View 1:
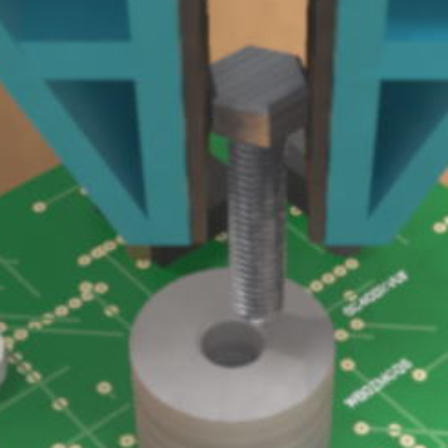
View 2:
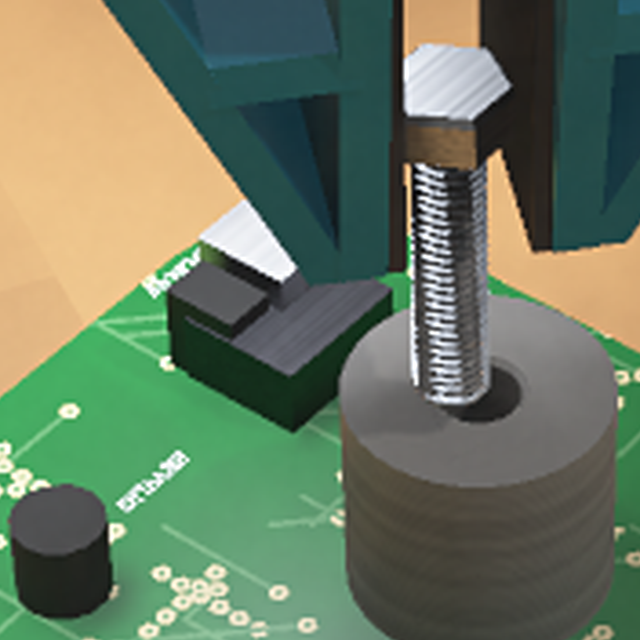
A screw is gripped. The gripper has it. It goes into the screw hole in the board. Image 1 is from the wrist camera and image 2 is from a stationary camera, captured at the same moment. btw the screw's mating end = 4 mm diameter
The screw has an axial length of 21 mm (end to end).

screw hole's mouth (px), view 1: (232, 340)
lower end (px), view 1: (257, 303)
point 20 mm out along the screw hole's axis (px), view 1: (228, 125)
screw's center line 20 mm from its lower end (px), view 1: (257, 81)
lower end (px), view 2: (451, 383)
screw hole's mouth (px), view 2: (478, 388)
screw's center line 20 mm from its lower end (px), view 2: (447, 89)
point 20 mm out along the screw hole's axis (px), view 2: (476, 98)
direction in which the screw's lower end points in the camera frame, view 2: [0.00, 0.72, 0.69]
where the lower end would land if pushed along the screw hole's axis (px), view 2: (451, 414)
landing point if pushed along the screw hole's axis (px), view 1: (257, 324)
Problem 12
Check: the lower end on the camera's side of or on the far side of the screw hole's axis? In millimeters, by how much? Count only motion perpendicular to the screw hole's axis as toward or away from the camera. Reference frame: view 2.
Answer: camera's side, 1.9 mm
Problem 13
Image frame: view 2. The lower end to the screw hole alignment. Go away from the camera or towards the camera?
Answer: away
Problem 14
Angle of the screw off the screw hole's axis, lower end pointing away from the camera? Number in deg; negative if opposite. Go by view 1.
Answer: 0
